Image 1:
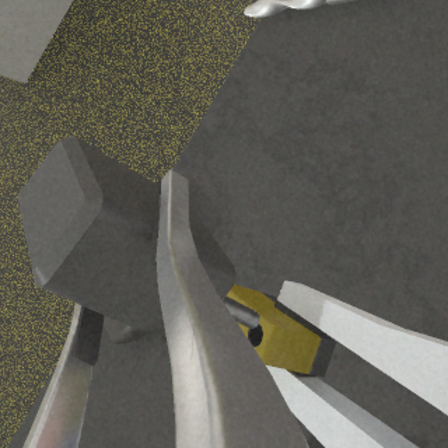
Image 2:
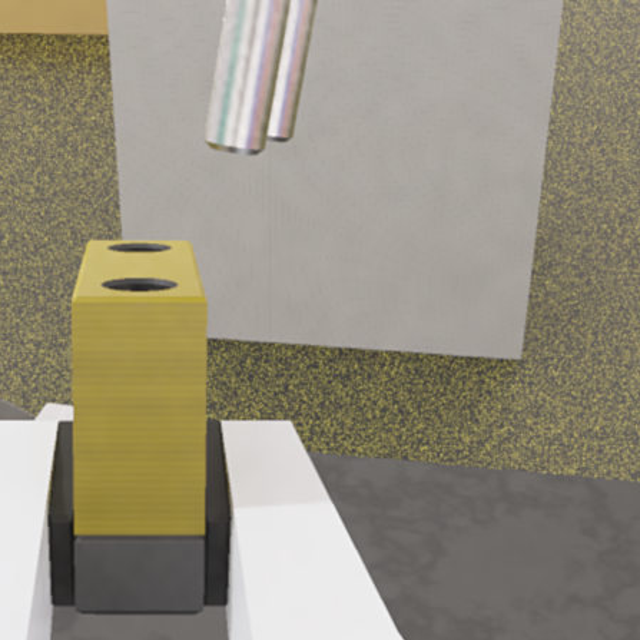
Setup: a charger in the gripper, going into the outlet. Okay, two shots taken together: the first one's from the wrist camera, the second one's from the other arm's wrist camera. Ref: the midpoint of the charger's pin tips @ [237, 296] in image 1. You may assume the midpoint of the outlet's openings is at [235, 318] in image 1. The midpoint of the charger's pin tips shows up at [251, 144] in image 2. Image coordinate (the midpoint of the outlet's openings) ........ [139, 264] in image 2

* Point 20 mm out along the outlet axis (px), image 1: [182, 304]
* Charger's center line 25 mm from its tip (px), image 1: [171, 261]
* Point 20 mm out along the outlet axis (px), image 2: [139, 29]
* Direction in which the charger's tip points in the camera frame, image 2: [-0.15, 0.96, 0.24]
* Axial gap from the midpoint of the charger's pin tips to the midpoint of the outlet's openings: 11 mm
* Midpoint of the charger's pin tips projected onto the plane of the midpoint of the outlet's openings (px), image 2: [248, 285]
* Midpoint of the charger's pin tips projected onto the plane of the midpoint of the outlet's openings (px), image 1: [267, 304]
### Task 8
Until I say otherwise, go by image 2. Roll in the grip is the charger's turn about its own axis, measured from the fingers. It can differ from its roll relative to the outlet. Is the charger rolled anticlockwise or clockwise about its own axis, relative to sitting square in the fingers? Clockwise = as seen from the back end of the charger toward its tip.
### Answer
Anticlockwise
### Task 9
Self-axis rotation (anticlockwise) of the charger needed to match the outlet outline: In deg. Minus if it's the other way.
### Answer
+13
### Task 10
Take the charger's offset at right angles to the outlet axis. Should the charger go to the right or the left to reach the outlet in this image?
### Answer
The left
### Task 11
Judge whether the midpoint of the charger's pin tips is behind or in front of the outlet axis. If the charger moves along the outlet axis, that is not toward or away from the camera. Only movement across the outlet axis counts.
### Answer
In front
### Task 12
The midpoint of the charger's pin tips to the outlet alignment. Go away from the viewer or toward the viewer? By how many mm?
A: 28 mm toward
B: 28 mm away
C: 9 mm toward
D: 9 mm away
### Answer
D
